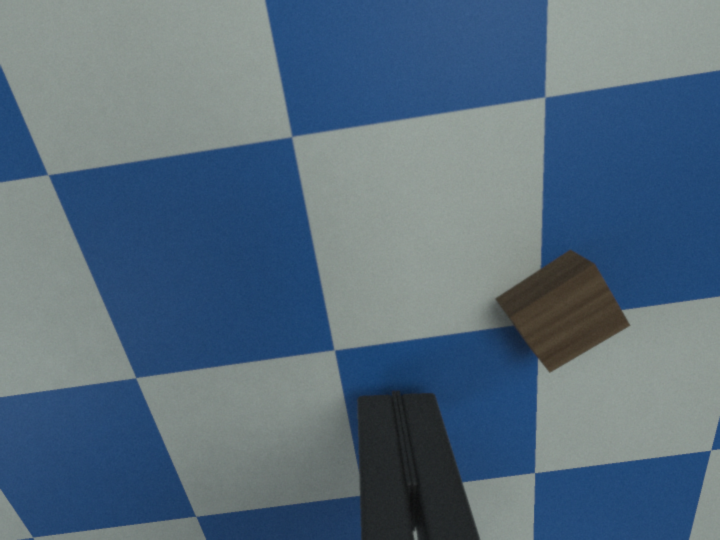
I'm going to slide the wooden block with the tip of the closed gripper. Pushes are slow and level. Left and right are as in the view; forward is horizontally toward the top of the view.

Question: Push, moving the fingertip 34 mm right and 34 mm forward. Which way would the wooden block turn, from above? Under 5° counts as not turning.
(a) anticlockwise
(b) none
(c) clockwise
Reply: c

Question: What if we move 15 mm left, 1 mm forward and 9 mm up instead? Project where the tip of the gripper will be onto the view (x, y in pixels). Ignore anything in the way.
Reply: (341, 434)
